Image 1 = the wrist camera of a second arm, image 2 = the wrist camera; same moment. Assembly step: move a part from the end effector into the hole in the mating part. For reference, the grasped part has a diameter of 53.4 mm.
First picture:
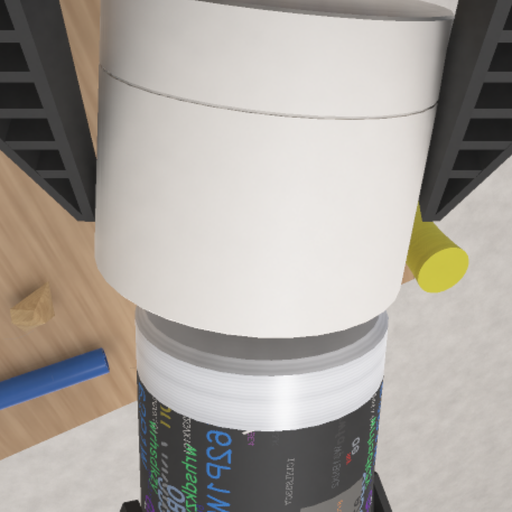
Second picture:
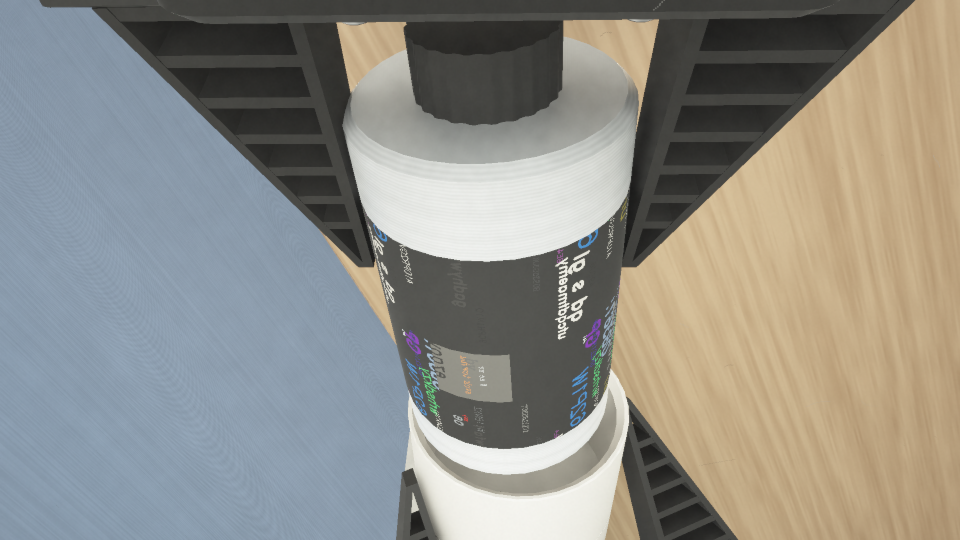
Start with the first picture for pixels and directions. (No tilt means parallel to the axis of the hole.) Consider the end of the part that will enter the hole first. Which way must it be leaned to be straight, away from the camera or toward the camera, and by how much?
Toward the camera, 3°

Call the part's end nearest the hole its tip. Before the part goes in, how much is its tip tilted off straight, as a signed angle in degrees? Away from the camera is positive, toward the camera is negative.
+3°

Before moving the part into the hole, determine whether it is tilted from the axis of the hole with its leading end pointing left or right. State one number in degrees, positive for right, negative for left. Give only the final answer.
-5

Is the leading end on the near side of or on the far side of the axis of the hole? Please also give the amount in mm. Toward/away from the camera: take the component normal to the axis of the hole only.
Near side, 1.8 mm

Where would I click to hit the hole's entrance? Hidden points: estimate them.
(249, 256)

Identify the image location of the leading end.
(262, 299)

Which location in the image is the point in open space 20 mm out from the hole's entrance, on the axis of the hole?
(239, 338)

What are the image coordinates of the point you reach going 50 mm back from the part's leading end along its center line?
(256, 492)

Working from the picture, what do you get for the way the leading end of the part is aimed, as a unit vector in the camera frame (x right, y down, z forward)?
[0.03, -0.95, -0.32]

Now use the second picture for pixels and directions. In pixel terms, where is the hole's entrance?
(517, 401)

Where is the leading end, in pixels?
(508, 389)

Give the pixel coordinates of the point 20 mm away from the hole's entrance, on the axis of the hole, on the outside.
(519, 352)

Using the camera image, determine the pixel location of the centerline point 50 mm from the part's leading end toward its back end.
(499, 254)

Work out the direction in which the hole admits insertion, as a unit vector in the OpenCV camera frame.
[0.02, 0.78, 0.62]

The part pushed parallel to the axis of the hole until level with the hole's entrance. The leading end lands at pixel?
(508, 409)

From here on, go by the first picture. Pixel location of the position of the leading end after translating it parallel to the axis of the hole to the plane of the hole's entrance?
(266, 262)

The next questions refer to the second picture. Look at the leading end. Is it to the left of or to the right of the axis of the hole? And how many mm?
Left, 2.6 mm

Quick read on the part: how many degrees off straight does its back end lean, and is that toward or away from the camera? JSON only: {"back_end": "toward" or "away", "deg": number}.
{"back_end": "toward", "deg": 5}

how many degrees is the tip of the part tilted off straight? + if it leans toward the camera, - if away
-5°
